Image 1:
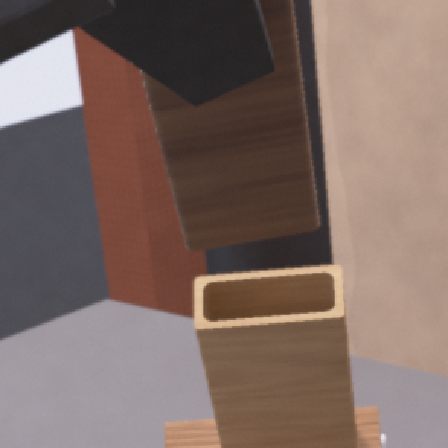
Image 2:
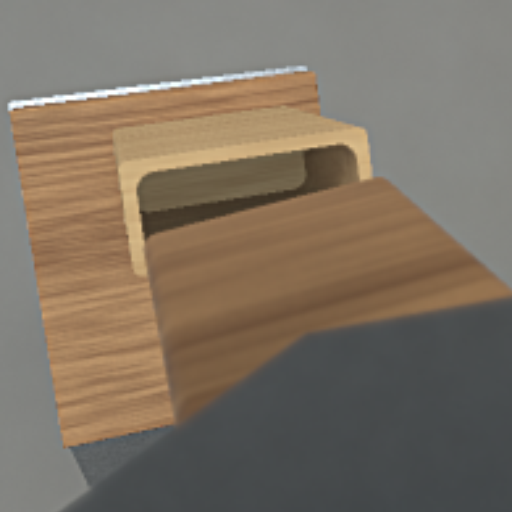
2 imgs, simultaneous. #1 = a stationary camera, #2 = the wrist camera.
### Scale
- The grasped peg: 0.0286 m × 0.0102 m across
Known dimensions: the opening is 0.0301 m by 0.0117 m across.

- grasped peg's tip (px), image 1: x=250, y=221
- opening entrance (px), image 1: x=268, y=296
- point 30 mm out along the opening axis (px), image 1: x=254, y=205
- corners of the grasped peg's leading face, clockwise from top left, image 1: x=181, y=214, x=313, y=190, x=320, y=229, x=186, y=252
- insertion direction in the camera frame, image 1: [0.15, 0.57, 0.81]
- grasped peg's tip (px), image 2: x=278, y=247
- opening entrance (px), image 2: x=253, y=200
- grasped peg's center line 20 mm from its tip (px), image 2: x=313, y=307
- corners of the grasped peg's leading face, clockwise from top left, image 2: x=139, y=237, x=390, y=173, x=405, y=255, x=161, y=323
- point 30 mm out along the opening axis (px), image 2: x=291, y=235
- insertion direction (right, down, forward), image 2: [-0.31, -0.08, 0.95]
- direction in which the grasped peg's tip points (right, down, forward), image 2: [-0.31, -0.20, 0.93]
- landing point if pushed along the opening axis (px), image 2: x=246, y=213
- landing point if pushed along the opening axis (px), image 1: x=263, y=302

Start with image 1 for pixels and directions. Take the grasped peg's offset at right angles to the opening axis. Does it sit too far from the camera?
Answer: No.

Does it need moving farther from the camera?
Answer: Yes.

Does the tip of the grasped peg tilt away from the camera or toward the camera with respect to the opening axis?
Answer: away

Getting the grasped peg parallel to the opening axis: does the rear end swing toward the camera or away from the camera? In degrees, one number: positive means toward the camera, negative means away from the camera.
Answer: -7

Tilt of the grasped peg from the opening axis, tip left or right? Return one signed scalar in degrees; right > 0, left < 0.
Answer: 1

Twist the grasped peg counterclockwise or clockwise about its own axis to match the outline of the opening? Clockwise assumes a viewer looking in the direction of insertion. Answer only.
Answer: clockwise

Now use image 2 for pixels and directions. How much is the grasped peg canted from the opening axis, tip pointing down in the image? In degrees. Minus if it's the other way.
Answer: -7

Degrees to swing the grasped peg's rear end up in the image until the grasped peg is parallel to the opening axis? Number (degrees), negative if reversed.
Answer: 7
